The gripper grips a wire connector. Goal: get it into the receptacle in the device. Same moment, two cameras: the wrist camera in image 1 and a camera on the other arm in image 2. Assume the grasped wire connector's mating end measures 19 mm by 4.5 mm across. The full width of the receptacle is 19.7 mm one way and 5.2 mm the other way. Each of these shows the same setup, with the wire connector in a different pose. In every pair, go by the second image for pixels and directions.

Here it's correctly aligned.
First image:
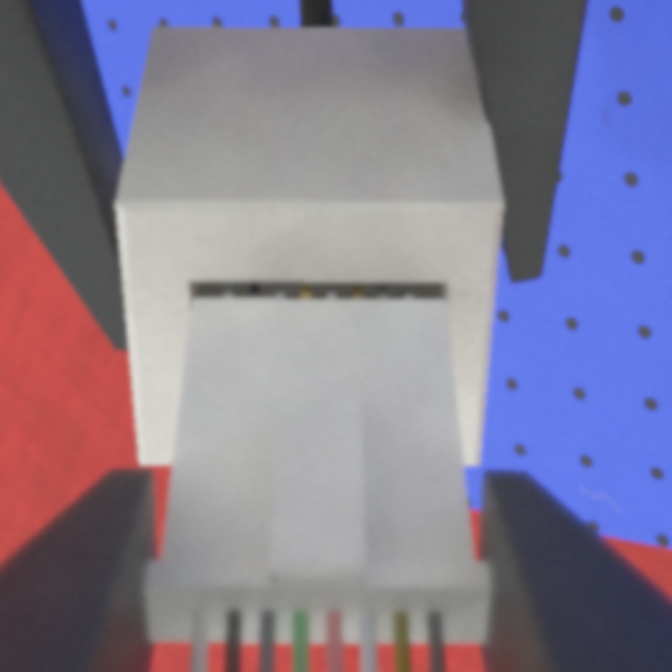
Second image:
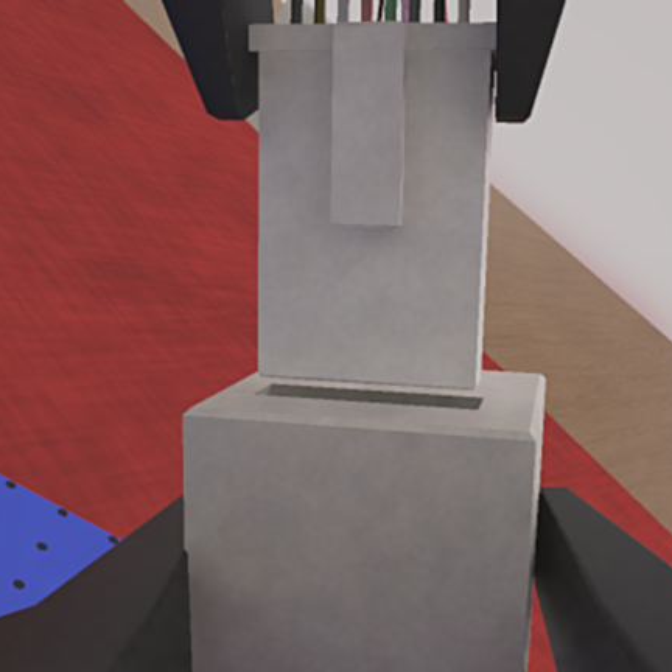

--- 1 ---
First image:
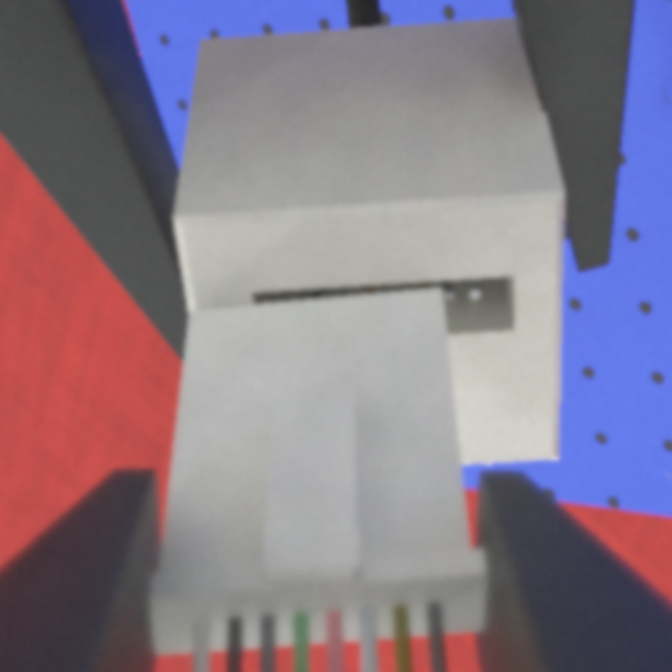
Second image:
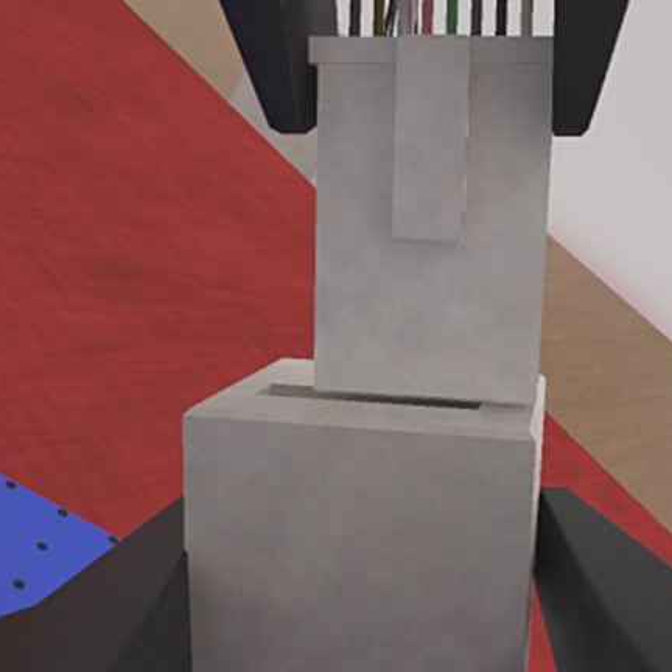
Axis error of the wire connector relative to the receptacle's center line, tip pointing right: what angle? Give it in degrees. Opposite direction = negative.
0
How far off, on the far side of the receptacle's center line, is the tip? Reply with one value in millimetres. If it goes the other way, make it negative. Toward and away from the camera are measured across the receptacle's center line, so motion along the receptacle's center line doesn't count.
-0.8
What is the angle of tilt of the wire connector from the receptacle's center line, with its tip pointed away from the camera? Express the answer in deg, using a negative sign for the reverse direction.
0
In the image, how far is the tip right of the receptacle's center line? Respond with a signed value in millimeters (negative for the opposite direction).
5.0

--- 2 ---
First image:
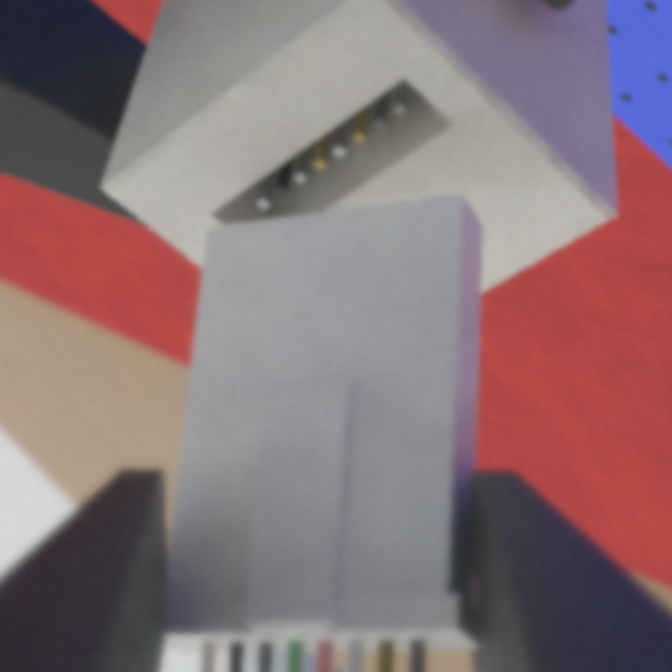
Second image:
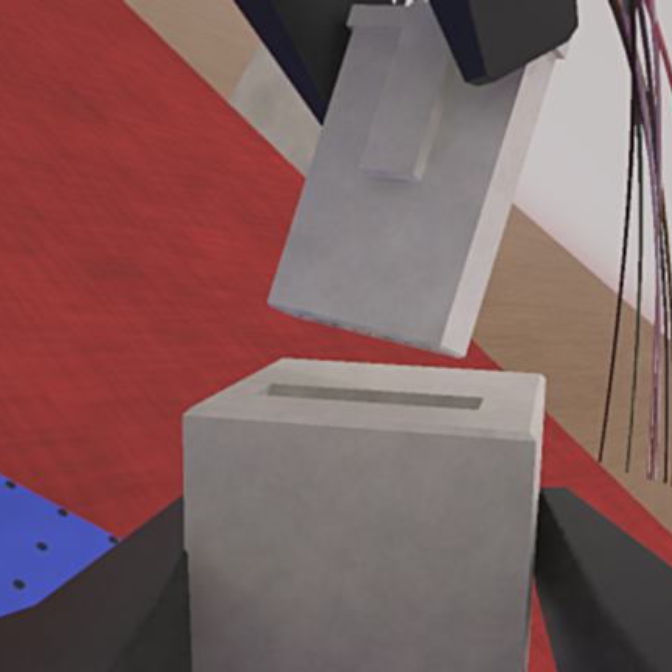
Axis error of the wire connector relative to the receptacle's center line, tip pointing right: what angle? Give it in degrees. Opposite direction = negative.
-16
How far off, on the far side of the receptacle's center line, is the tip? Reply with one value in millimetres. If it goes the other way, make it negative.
1.5
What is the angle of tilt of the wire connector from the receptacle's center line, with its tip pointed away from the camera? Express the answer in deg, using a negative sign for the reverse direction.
-13
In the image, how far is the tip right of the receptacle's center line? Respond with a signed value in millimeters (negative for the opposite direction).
-0.9
